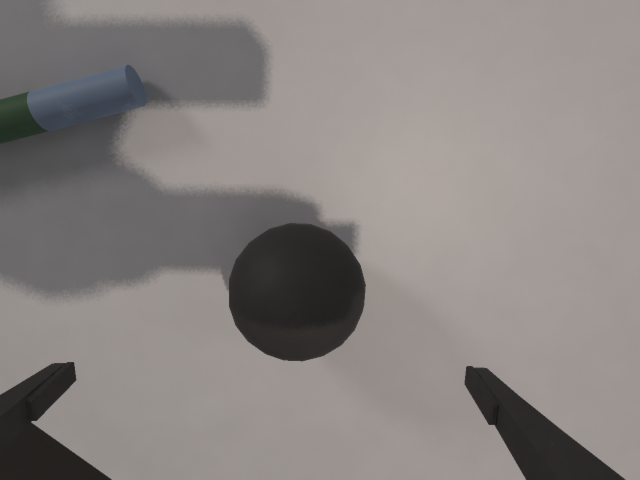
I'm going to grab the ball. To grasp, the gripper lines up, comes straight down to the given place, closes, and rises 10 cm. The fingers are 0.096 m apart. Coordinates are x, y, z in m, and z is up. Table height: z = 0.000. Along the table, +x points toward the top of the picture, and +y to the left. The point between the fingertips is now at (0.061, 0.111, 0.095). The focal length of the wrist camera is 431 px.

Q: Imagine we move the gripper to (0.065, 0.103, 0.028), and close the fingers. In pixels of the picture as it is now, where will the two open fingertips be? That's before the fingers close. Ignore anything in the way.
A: (184, 273) and (427, 276)

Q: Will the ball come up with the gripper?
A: Yes

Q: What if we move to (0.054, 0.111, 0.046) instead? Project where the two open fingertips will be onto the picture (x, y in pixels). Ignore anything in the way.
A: (151, 316) and (418, 319)
